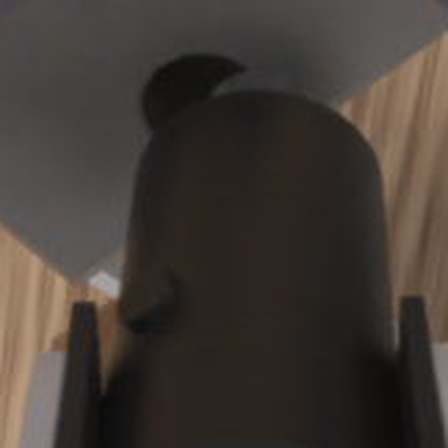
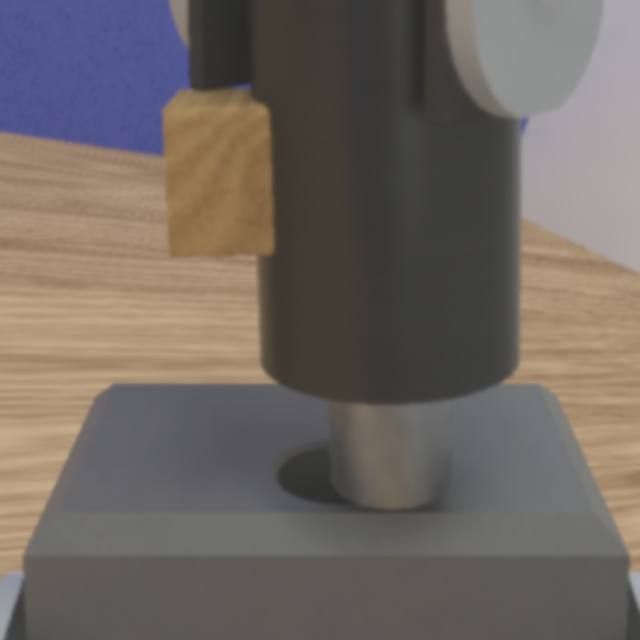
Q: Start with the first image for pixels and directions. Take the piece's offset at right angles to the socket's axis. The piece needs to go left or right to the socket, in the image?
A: Left
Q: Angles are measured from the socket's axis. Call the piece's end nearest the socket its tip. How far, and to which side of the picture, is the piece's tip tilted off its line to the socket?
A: 2° to the right
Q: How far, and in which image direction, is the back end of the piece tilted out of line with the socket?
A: 2° to the left
